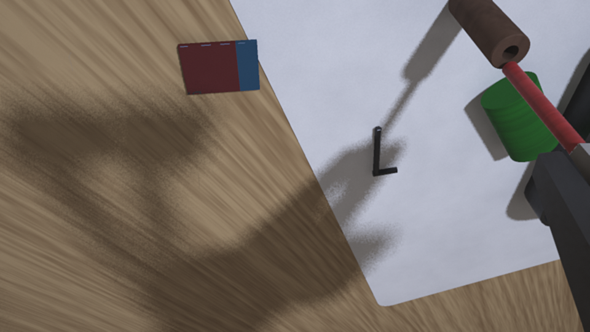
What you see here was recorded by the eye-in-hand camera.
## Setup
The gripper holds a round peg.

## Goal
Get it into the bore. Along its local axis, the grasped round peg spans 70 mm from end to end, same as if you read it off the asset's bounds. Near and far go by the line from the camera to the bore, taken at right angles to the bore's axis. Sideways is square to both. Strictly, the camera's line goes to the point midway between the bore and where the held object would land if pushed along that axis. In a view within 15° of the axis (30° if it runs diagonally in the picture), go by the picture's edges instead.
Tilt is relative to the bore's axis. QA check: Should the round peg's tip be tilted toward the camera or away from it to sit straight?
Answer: The tip should be tilted 1.9° away from the camera.
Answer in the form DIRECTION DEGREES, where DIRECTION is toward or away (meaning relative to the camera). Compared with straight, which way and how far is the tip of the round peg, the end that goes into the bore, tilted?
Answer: toward 1.9
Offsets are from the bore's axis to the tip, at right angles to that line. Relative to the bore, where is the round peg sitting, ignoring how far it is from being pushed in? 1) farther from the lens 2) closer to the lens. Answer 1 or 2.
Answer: 1
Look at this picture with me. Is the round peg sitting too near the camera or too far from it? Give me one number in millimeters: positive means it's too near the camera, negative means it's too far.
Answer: -4.0 mm
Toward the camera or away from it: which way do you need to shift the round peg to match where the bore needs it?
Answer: Toward
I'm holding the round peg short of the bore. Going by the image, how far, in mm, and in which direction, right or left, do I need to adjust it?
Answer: 3.3 mm, right
